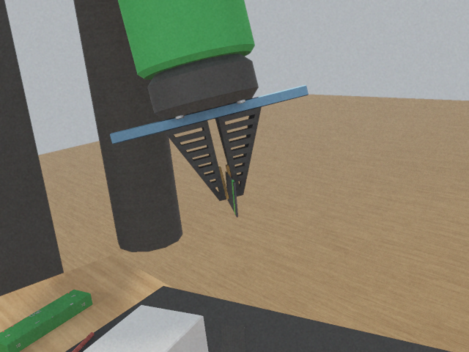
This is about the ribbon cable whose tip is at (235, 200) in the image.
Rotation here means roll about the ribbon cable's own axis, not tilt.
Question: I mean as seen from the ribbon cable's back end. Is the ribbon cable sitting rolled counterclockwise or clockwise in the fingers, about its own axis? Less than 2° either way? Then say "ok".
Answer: Counterclockwise
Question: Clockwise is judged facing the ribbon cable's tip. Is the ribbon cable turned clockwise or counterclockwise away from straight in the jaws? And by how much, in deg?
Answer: Clockwise, 9.1°
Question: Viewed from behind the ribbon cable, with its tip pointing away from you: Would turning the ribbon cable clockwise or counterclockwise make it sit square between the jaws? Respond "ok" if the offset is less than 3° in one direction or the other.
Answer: Clockwise
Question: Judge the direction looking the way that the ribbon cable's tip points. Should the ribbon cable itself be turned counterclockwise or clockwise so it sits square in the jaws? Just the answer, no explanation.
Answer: Clockwise
